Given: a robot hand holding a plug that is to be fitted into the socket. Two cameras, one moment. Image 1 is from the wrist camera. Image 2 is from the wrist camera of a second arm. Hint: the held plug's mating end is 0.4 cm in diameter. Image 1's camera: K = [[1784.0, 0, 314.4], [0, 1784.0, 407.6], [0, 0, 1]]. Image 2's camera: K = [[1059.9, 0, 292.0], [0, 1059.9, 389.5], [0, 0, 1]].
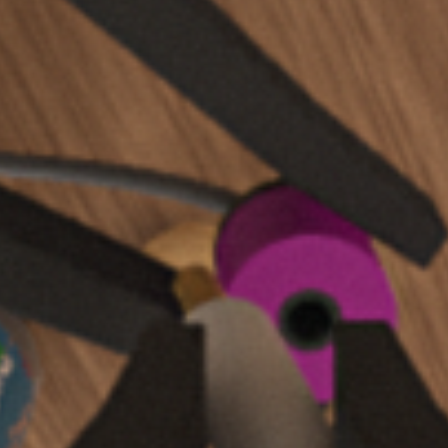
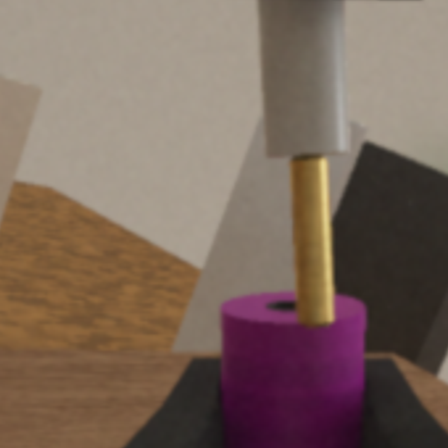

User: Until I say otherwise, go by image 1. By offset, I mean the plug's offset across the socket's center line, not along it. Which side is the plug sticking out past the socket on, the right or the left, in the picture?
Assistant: left

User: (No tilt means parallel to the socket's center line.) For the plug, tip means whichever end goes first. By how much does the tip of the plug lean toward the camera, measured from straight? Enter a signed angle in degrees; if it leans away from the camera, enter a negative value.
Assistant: 2°

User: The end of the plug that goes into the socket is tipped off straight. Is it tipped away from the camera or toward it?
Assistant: toward

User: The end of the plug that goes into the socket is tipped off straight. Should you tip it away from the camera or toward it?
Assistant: away

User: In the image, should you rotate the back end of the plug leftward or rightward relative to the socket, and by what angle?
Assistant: Leftward, 7°

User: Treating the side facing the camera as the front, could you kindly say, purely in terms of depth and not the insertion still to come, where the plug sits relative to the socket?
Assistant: In front of it
